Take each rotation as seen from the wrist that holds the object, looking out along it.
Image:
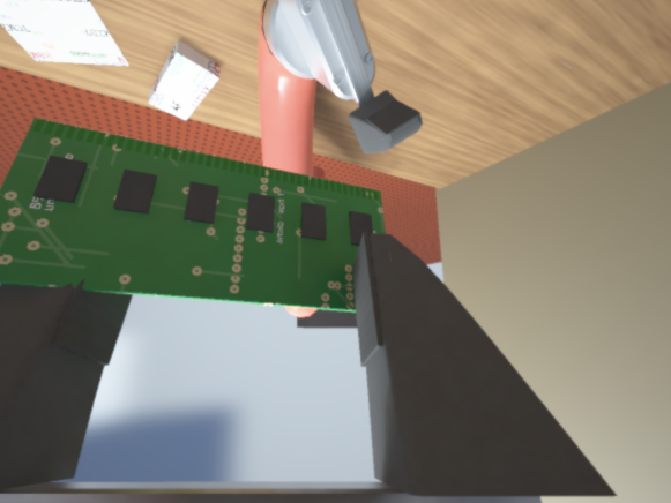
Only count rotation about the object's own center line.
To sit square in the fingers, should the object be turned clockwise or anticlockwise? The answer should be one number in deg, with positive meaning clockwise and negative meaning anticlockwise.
-17
